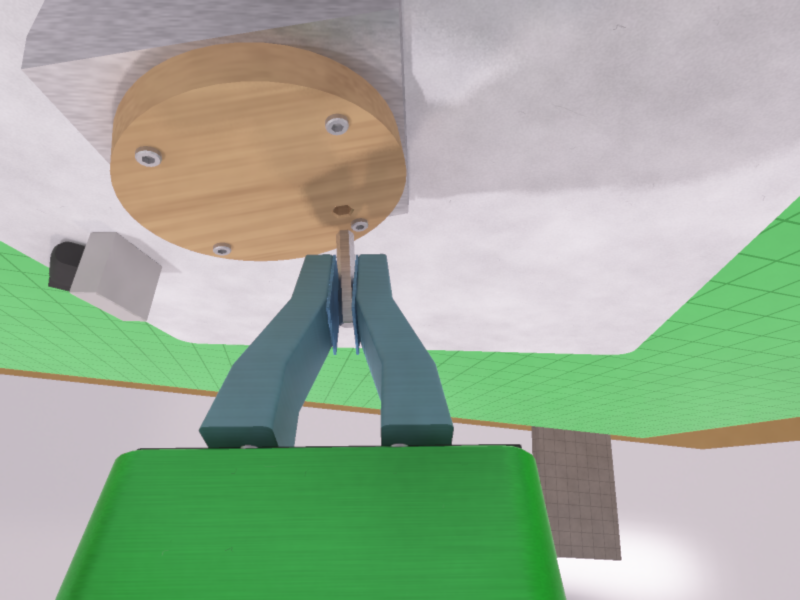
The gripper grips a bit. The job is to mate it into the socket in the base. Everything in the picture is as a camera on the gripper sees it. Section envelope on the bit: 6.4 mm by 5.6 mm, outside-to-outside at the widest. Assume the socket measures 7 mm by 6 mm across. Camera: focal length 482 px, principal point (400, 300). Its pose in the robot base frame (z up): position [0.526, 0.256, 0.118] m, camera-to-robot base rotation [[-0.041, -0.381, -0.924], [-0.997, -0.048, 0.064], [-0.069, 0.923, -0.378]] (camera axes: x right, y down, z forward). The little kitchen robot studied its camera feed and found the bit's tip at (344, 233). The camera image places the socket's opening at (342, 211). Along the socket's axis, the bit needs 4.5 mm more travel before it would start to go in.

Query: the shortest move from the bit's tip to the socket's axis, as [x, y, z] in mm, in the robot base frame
[7.2, -0.9, -0.2]

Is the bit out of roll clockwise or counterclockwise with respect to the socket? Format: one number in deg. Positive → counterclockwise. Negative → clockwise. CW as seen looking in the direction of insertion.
-3

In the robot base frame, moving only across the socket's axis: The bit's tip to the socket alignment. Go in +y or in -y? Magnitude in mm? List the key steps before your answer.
Move right ≈ 0.4 mm, along [-0.07, -0.97, -0.24]
Move away from the camera ≈ -7.3 mm, along [-1.00, 0.06, 0.02]
y: 0.4 × -0.97 + -7.3 × 0.06 = -0.8 mm
Answer: 0.8 mm -y

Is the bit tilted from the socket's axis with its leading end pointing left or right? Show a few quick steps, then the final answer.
Leading end at (344, 233)
30 mm back along its center line: (348, 309)
If it were straight, that would be at (356, 309)
The difference has a component of 8.4 px left
At about 2.98 px/mm, that's 8.4 / 2.98 = 2.8 mm
Its back end leans asin(2.8 / 30) = 5° that way, so its leading end points right
Answer: Right

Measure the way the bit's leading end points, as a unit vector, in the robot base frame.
[-0.01, 0.15, -0.99]

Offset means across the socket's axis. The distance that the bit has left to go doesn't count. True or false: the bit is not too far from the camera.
False

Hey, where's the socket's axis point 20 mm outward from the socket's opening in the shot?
(350, 261)

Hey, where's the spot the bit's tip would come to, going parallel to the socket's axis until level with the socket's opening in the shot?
(343, 223)

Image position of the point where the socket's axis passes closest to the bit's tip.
(344, 222)
